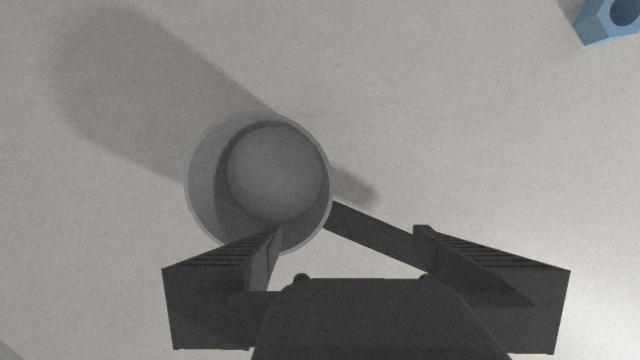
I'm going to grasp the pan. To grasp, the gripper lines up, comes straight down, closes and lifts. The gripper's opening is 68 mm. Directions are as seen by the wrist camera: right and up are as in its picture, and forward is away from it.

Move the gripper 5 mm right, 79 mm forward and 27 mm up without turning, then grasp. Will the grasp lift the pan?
Yes.

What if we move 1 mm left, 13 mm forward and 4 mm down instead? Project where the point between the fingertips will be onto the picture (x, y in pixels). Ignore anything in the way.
(341, 239)

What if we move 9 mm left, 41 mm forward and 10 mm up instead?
(326, 208)
